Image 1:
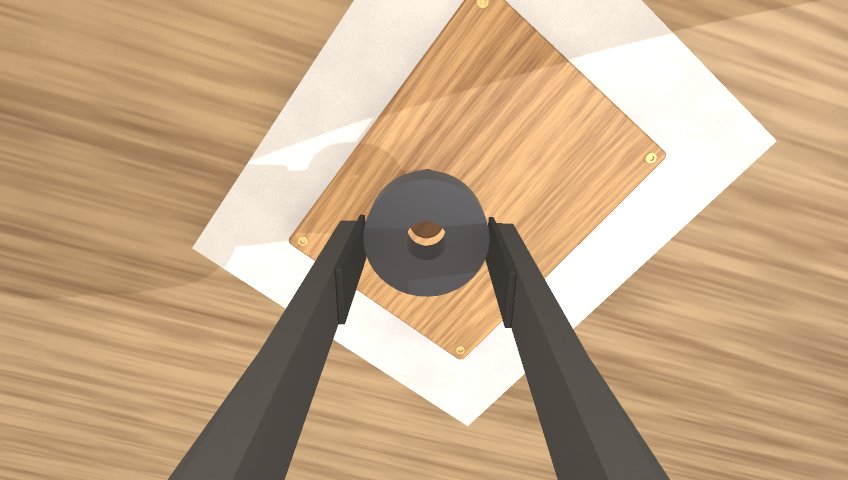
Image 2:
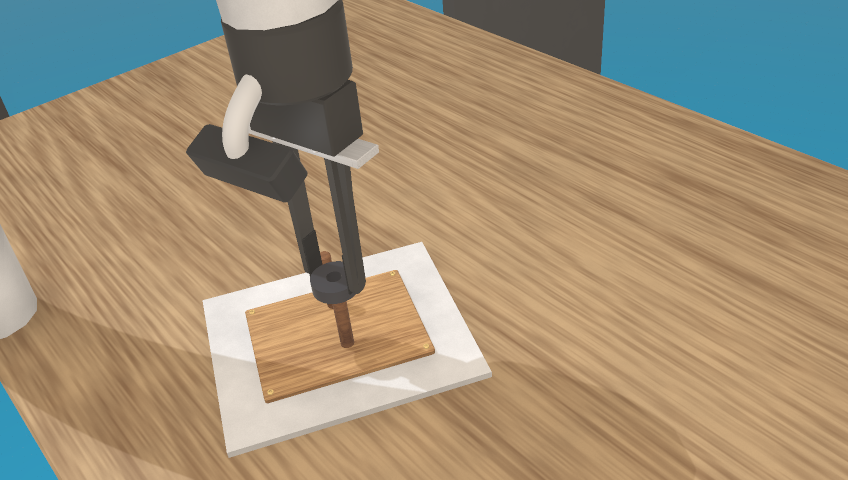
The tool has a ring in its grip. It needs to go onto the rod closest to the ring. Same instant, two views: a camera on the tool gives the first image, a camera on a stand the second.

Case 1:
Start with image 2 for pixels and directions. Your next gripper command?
It's lined up and straight, so guide it straight on.
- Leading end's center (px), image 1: (426, 227)
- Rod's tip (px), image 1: (426, 223)
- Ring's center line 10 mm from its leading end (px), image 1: (426, 240)
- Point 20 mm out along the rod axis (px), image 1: (425, 249)
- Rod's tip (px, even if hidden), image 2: (337, 292)
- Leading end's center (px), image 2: (336, 288)
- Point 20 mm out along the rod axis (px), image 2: (333, 271)
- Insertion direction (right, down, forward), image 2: [0.08, 0.78, 0.62]
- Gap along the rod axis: 4.4 mm
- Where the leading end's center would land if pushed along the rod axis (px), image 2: (337, 292)
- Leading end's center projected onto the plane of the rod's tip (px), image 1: (426, 222)
